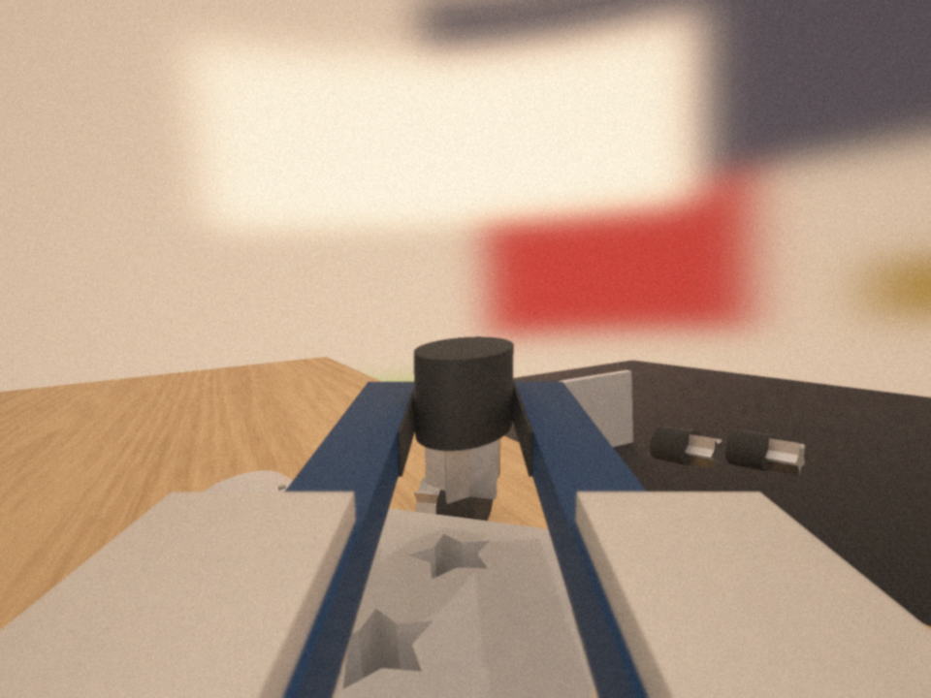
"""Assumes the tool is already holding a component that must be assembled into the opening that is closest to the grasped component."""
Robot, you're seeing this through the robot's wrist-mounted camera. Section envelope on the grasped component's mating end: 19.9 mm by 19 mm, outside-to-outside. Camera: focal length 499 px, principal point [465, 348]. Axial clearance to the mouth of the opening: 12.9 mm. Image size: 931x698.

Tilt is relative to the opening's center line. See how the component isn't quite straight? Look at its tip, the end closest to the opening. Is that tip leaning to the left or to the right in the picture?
Left
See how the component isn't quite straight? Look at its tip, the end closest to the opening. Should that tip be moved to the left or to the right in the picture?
Right
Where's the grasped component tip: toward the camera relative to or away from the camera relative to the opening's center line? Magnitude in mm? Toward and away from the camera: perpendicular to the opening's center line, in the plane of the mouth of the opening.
away, 9.3 mm
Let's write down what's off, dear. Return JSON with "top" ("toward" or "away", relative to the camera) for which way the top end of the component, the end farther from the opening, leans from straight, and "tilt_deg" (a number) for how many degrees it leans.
{"top": "toward", "tilt_deg": 5}
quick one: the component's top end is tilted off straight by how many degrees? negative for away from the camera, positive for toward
+5°
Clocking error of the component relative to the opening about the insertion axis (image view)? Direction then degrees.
CW 3 deg
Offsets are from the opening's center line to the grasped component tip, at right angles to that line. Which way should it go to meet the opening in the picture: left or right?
Left
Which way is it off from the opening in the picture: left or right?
Right
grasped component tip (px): [465, 486]
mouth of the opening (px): [452, 554]
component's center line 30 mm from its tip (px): [465, 372]
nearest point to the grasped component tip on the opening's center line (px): [448, 502]
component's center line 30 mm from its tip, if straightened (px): [458, 371]
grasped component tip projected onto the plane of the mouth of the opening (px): [468, 534]
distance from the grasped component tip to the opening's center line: 10.3 mm
